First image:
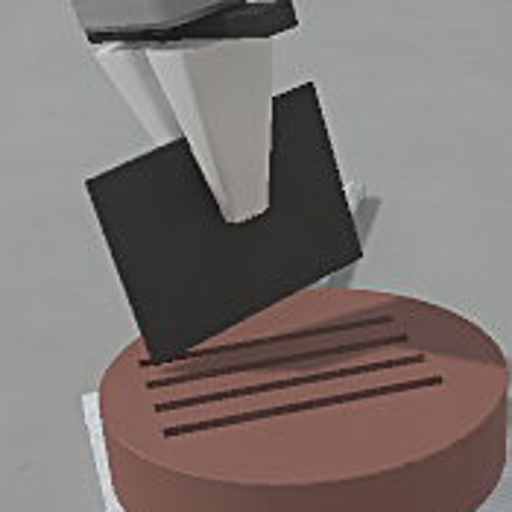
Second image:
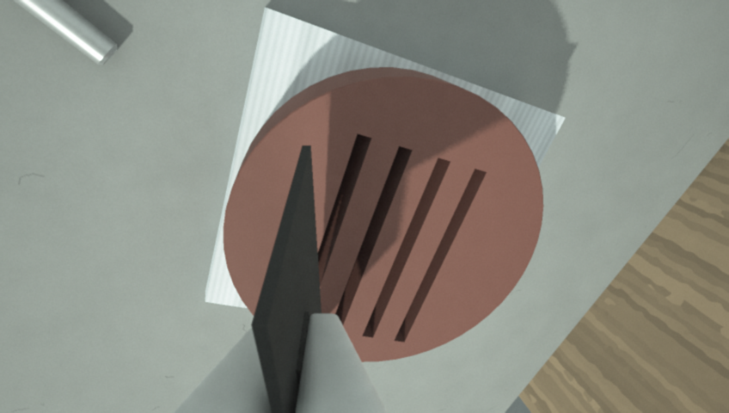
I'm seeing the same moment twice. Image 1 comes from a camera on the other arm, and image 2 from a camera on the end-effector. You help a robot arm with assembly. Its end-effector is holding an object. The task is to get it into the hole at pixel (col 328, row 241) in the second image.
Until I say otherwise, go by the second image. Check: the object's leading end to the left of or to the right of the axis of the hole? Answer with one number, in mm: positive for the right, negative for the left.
-4.4
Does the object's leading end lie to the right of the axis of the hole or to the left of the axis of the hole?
left
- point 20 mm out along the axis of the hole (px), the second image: [333, 282]
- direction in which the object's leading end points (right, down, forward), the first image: [0.26, 0.84, 0.48]
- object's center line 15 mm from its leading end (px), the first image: [245, 257]
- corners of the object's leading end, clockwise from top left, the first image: [155, 364], [357, 257], [361, 258], [158, 366]
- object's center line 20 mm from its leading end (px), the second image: [305, 306]
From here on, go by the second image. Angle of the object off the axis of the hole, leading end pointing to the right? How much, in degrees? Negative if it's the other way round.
+9
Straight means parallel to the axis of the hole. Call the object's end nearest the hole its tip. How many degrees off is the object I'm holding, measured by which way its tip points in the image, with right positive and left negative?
9°
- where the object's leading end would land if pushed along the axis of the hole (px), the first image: [264, 333]
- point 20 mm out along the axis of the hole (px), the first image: [262, 269]
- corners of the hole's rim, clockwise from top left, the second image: [357, 133], [371, 137], [305, 328], [293, 326]
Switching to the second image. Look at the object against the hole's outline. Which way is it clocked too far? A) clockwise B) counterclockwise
B
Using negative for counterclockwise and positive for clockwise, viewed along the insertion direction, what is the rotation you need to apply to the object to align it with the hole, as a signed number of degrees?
+18°
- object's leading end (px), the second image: [314, 251]
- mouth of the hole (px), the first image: [268, 340]
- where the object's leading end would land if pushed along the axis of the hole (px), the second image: [313, 238]
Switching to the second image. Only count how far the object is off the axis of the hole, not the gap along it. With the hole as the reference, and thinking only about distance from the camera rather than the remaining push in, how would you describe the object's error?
Closer to the camera than the target
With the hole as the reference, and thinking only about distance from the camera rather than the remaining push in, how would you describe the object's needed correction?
Further from the camera
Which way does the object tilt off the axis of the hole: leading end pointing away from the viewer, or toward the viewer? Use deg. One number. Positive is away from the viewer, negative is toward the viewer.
-9
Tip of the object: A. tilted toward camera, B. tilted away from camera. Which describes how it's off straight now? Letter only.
A
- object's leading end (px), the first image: [262, 309]
